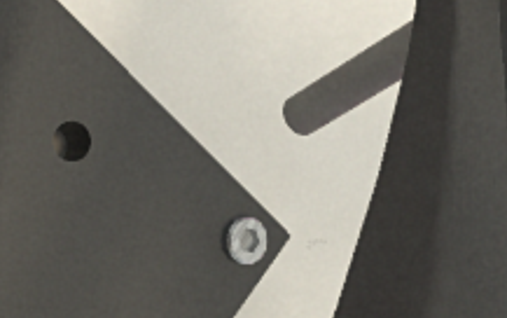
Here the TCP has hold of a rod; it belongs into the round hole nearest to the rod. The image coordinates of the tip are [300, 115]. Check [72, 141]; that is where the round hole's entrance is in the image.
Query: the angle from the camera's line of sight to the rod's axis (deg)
42
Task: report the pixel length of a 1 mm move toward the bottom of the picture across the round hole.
8.2
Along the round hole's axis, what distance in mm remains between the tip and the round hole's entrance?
51.6 mm
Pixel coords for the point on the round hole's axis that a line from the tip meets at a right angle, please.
[305, 93]
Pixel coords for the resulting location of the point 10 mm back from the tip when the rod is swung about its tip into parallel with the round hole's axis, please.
[360, 104]
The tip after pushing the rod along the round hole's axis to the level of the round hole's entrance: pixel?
[66, 159]
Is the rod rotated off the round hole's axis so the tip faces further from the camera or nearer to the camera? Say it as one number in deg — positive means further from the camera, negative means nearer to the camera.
-6
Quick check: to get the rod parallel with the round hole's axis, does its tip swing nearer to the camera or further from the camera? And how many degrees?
6 deg further
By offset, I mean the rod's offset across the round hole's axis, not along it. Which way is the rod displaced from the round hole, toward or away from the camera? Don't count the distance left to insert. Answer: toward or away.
toward
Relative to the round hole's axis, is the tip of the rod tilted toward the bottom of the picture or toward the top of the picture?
down
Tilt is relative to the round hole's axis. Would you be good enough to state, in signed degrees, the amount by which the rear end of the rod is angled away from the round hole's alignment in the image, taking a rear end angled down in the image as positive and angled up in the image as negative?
-14°
